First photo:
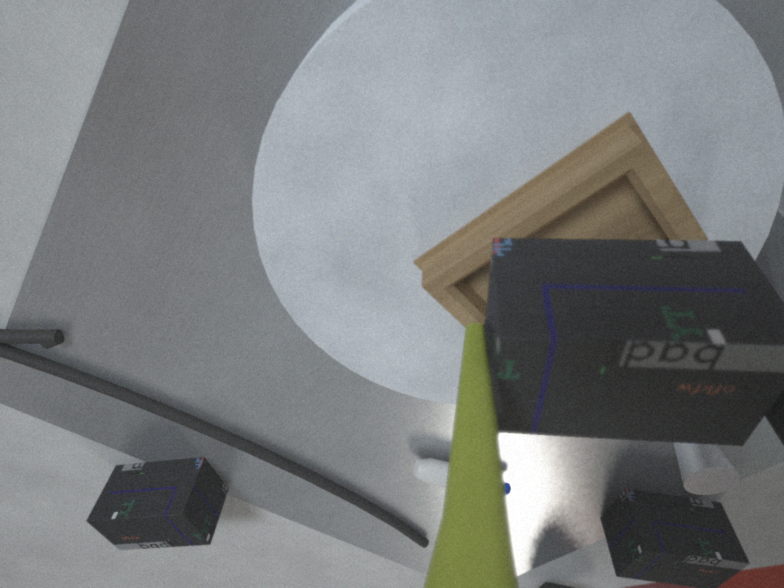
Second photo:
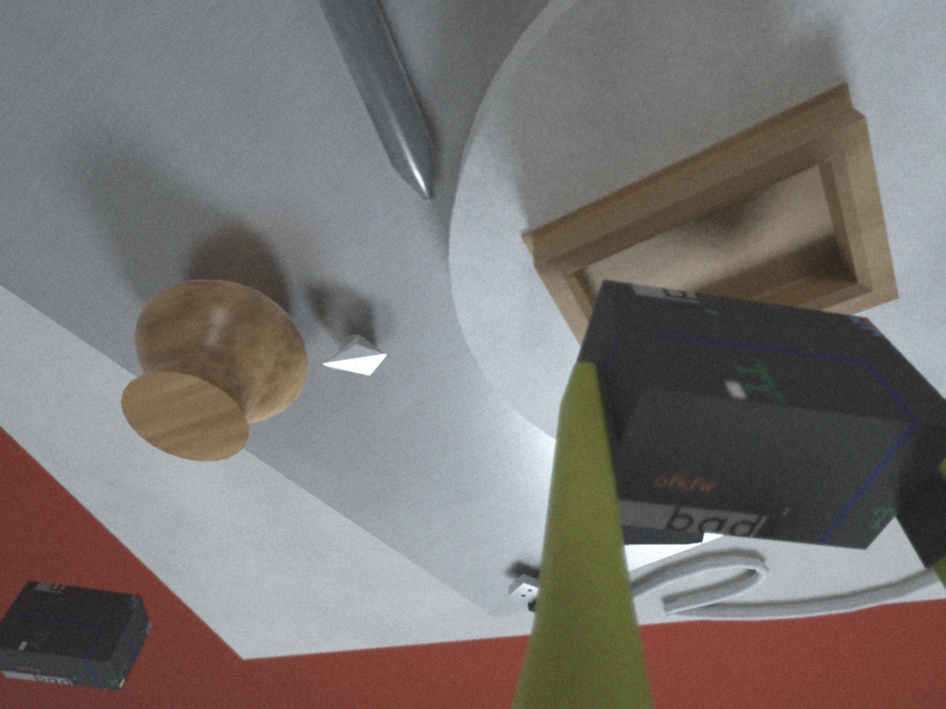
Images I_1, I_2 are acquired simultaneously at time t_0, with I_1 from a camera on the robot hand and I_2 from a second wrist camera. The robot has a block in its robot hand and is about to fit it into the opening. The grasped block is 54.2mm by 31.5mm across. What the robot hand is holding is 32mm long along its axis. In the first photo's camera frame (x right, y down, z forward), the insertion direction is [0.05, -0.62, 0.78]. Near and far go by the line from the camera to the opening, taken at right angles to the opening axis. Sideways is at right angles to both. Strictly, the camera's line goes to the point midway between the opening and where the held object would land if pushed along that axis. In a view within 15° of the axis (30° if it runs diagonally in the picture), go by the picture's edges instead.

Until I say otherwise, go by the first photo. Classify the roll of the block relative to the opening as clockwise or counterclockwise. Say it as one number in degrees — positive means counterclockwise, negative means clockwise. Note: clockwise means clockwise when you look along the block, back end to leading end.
-39.1
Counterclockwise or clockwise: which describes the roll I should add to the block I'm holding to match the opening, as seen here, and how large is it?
Counterclockwise, 39.1°.
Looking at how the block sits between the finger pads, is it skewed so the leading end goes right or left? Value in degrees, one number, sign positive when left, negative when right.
-2.9
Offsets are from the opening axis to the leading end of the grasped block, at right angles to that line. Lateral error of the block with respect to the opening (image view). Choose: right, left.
Right
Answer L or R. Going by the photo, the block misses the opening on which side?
R
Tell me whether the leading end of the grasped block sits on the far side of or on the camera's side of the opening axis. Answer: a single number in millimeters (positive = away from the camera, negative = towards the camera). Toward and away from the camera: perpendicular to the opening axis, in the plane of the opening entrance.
-6.5
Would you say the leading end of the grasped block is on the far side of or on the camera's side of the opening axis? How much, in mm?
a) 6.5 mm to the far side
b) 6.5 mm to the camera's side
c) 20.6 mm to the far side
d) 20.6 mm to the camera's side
b
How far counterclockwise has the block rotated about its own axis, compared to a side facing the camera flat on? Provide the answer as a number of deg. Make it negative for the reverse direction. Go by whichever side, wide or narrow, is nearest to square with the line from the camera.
-23.0
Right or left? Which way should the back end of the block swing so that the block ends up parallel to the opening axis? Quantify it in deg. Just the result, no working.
right, 3.9°
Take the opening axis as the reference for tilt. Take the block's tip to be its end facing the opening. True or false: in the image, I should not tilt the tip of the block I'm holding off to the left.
False
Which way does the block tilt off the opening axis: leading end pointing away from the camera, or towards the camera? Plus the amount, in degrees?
towards, 1.5°
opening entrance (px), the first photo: [564, 275]
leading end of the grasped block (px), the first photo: [598, 290]
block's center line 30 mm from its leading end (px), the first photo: [627, 386]
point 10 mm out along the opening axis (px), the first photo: [571, 297]
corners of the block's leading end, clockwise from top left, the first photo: [492, 236], [740, 239], [693, 337], [484, 331]
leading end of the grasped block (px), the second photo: [706, 361]
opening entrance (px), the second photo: [716, 282]
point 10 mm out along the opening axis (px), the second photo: [728, 307]
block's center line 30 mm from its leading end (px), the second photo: [761, 467]
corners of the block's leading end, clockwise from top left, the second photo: [602, 278], [866, 316], [792, 431], [561, 402]
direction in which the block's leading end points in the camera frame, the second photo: [-0.01, -0.59, 0.81]
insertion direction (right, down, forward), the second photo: [0.05, -0.62, 0.78]
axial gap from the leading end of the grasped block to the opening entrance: 18.3 mm
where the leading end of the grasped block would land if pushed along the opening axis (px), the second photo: [687, 311]
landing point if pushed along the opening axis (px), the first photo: [581, 249]
